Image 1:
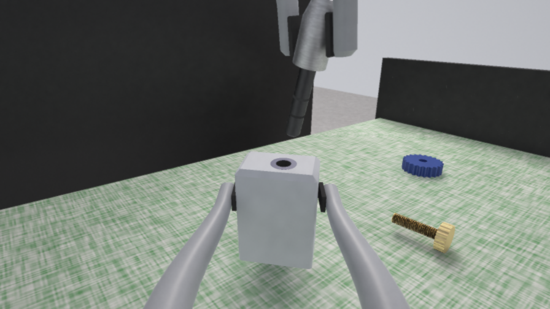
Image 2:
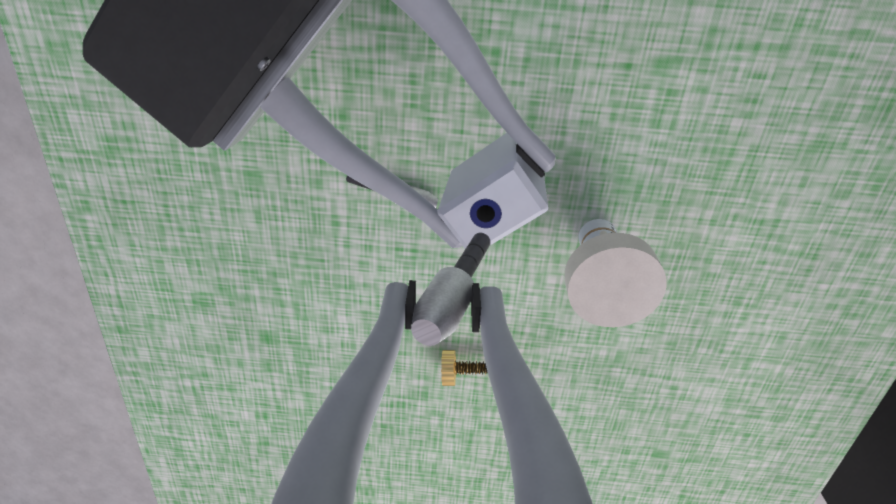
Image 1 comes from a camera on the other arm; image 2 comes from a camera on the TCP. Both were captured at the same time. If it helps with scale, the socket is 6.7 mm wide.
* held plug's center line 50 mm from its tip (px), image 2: (430, 325)
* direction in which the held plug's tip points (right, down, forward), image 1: [-0.19, 0.83, 0.52]
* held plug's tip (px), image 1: (291, 134)
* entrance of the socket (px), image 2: (485, 213)
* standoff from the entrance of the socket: 12.5 mm

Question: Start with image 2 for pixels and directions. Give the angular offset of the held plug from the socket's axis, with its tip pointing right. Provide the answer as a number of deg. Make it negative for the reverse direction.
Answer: 12
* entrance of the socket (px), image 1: (283, 163)
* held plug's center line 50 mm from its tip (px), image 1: (323, 8)

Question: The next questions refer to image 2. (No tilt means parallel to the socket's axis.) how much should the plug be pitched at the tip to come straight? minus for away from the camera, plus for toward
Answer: -4°

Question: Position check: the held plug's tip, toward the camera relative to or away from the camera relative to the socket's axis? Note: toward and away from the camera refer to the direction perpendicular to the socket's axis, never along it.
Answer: away
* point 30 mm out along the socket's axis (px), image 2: (480, 251)
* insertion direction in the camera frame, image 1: [0.00, 0.91, 0.42]
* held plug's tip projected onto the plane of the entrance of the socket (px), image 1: (291, 160)
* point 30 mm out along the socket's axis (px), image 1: (284, 95)
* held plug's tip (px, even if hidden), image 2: (482, 239)
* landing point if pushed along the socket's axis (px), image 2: (484, 224)
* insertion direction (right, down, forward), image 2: [0.11, -0.45, 0.89]
